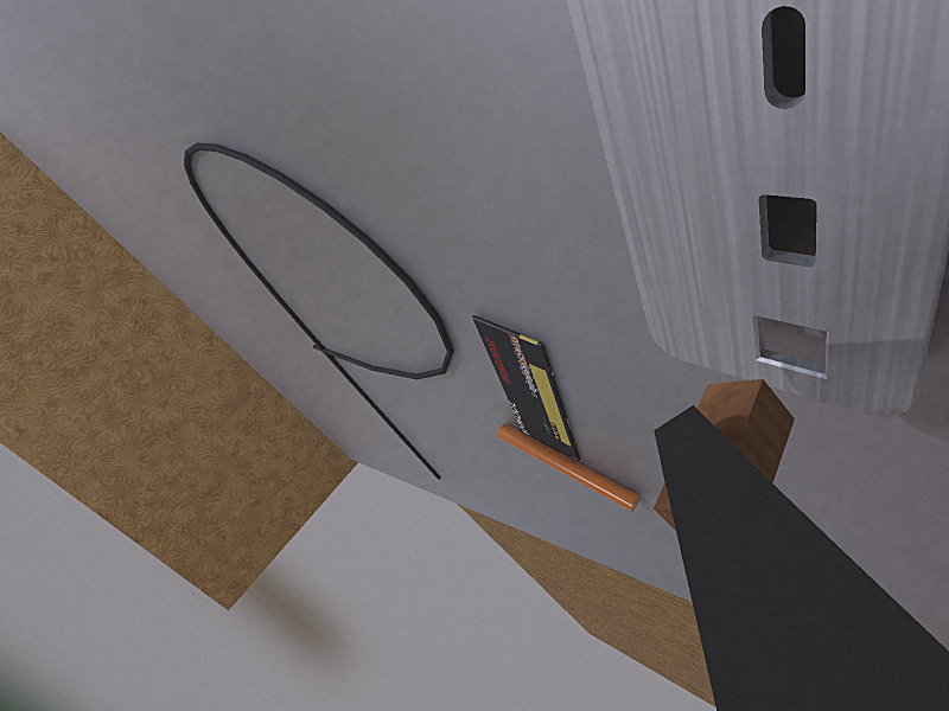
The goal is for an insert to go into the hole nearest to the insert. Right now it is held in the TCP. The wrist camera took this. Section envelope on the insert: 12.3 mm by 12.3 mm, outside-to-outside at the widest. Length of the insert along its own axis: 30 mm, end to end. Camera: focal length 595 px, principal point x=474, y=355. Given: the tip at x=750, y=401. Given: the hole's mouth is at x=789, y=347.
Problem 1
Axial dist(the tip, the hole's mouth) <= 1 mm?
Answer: No

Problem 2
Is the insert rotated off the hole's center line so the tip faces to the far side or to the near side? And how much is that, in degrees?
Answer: Far side, 2°

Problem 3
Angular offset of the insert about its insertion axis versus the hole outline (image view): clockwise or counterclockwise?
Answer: counterclockwise

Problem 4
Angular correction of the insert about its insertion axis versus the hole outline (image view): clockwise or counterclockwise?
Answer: clockwise
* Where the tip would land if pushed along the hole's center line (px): x=780, y=349

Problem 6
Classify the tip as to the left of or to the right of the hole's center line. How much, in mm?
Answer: Left, 1.2 mm

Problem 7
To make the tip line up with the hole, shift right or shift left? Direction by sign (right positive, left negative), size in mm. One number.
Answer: 1.2
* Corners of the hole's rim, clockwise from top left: x=755, y=317, x=825, y=333, x=823, y=376, x=759, y=359

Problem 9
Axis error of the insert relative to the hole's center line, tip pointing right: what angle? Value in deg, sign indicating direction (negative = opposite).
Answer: -7

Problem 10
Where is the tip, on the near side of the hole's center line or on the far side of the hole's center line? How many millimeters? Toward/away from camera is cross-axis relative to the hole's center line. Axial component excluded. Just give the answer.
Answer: Far side, 2.1 mm

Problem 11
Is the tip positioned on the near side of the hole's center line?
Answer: No
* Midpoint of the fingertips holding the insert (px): x=709, y=462
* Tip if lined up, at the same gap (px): x=758, y=399
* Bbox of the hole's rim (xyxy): [755, 317, 825, 376]
